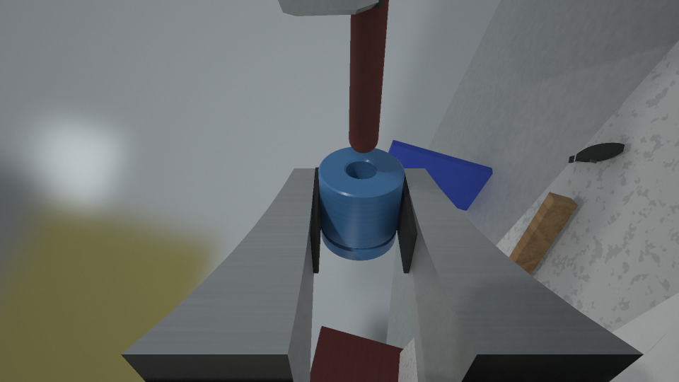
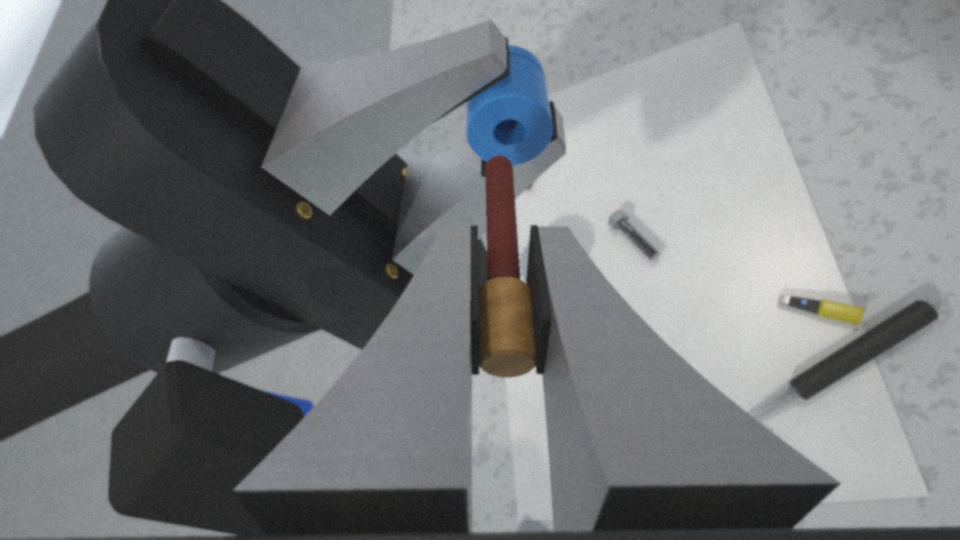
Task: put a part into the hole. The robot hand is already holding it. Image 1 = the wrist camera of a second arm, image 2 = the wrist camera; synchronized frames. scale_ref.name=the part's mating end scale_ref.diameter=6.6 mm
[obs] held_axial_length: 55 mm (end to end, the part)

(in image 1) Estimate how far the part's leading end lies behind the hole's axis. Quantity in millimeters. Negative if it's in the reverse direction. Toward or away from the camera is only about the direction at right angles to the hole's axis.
-3.6

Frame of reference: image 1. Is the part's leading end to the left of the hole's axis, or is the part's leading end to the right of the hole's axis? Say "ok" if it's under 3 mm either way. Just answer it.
ok

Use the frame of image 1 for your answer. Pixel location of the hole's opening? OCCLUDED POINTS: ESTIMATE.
(361, 168)

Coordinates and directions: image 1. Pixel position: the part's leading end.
(363, 150)

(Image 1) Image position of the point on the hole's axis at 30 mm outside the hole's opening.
(367, 45)

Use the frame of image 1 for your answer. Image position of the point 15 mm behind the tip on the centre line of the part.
(365, 88)

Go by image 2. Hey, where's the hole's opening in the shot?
(509, 133)

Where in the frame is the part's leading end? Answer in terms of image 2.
(498, 160)

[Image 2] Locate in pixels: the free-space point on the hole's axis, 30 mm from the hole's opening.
(516, 221)

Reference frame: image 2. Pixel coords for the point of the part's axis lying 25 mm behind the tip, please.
(502, 237)

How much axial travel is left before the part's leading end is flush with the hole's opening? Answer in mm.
7.7 mm

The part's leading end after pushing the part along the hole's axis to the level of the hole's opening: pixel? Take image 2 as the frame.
(497, 140)

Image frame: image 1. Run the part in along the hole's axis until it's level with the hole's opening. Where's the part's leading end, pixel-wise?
(361, 177)
